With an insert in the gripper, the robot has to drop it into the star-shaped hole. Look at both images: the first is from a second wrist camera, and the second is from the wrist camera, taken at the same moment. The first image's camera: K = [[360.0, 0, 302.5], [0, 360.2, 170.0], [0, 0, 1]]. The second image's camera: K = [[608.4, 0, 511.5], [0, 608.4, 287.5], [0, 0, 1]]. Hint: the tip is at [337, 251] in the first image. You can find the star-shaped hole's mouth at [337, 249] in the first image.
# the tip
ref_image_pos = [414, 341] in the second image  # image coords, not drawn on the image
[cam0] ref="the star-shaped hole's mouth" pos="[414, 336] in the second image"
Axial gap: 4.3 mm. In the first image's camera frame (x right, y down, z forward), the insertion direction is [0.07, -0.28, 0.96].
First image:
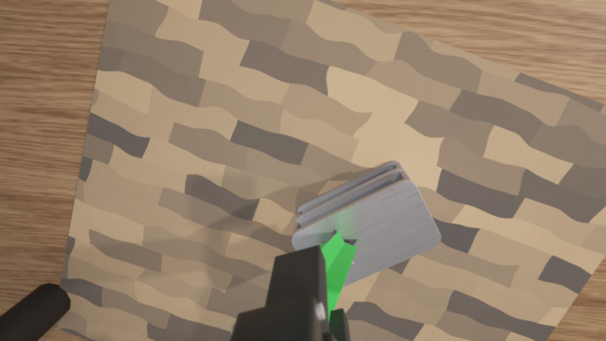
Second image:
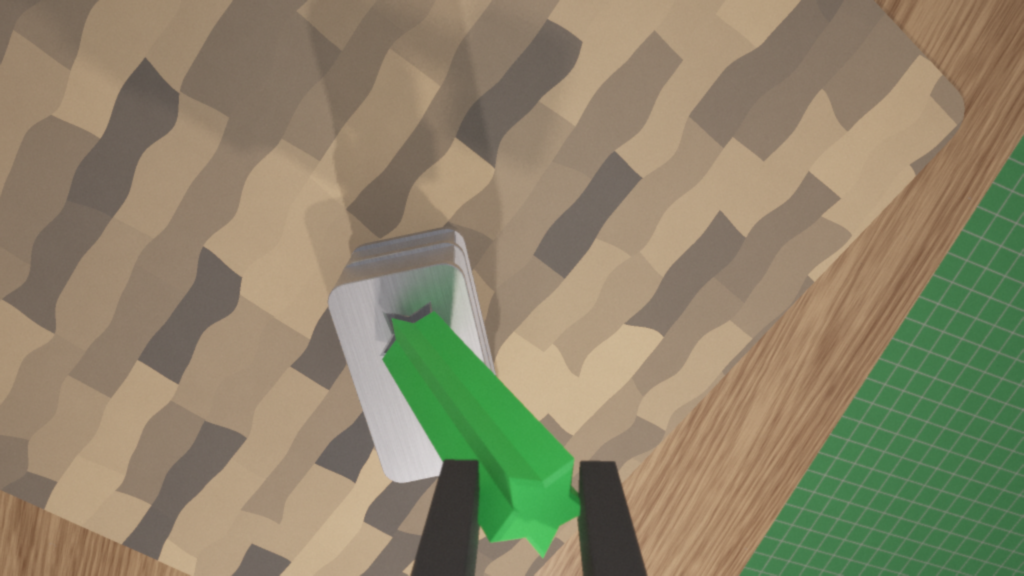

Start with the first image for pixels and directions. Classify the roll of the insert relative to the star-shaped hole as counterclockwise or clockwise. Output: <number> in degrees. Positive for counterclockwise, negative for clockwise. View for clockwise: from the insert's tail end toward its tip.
-11

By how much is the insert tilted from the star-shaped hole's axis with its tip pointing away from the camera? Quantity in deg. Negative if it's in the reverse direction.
19

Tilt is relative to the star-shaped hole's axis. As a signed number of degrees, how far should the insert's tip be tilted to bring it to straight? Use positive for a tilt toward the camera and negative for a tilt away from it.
+19°

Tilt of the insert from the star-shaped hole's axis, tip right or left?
right

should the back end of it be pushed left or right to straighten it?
right

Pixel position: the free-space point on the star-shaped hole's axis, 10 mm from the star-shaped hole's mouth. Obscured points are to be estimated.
[338, 255]

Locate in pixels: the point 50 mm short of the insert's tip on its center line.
[328, 265]

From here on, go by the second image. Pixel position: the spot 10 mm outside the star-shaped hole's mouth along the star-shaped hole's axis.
[413, 346]

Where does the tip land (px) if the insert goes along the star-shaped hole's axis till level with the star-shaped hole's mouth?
[415, 336]

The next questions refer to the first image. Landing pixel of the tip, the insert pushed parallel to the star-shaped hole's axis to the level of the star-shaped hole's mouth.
[337, 248]
